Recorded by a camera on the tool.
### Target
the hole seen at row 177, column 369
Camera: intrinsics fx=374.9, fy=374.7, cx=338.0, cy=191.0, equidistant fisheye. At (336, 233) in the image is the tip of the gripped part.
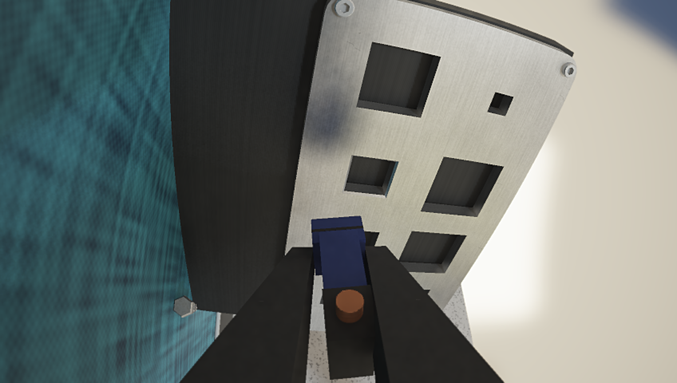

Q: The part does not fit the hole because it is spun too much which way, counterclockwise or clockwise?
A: counterclockwise
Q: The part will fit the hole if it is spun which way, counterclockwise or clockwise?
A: clockwise
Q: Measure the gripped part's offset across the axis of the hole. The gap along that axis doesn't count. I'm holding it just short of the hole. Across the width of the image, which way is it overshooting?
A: To the left.
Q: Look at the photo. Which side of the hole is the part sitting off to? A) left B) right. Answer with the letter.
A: A
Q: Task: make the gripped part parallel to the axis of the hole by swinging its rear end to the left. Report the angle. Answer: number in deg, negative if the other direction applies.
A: 2
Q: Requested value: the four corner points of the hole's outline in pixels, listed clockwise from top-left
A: (353, 157), (396, 162), (384, 196), (344, 192)
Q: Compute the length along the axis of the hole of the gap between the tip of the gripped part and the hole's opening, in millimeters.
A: 30.0 mm
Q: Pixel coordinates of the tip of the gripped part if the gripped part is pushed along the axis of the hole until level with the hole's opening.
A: (331, 179)
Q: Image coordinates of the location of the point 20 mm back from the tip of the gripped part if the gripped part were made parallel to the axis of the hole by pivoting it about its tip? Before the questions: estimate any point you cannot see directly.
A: (340, 281)
